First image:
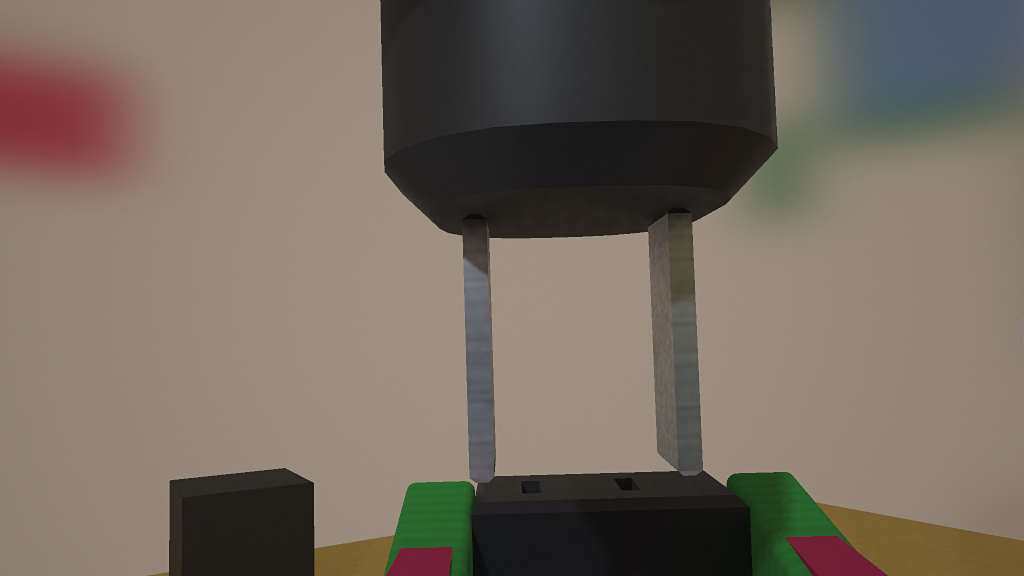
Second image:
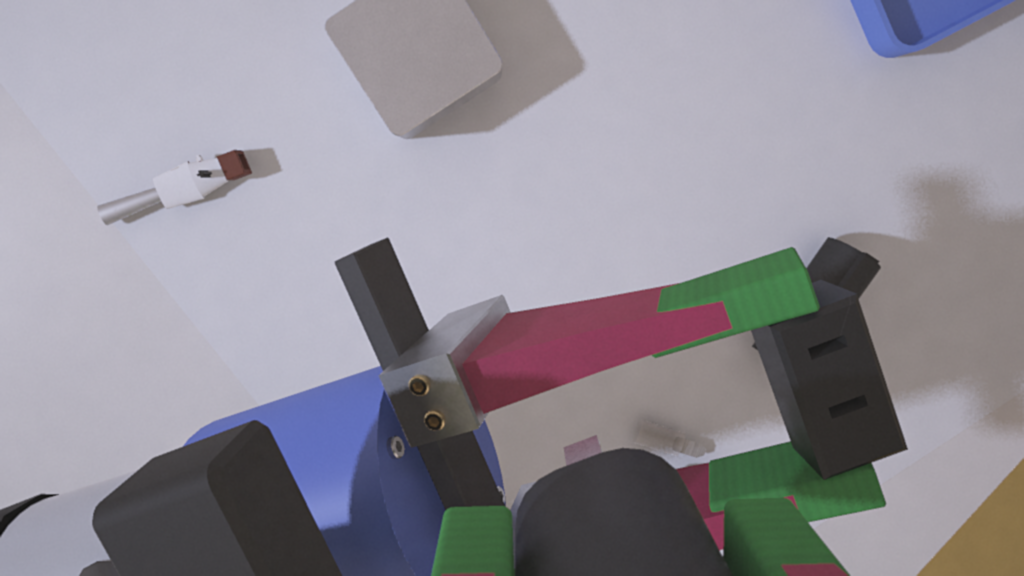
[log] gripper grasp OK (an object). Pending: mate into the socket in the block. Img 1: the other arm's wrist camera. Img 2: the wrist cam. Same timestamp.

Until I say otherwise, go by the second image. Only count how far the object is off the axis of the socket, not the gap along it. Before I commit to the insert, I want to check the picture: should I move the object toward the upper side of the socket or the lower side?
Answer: Move it toward the upper side in the picture.

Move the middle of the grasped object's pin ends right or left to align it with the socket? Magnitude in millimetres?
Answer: Right, 47.6 mm

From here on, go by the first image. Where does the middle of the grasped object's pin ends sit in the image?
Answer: [581, 470]

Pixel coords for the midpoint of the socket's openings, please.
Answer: [579, 485]

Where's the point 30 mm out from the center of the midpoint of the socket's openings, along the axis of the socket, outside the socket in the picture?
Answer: [571, 259]

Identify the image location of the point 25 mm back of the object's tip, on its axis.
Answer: [567, 91]

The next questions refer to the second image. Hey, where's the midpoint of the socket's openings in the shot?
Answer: [838, 377]

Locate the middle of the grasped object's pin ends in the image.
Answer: [594, 475]

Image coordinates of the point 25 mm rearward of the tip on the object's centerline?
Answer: [611, 547]

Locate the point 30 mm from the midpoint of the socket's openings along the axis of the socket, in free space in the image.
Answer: [924, 435]

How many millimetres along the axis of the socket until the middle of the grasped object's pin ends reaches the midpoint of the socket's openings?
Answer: 12.0 mm

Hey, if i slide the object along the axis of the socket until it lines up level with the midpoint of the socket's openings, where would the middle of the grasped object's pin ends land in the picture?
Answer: [587, 449]

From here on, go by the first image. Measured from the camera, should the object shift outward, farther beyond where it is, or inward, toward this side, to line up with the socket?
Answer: Outward

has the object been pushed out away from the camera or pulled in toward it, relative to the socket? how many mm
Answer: pulled in toward the camera, 49.8 mm
